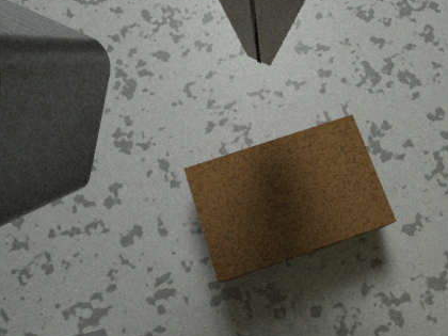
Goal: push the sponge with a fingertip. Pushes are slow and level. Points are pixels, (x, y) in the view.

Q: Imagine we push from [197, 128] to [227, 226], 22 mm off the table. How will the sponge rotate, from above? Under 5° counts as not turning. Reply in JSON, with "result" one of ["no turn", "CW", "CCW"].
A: {"result": "CCW"}
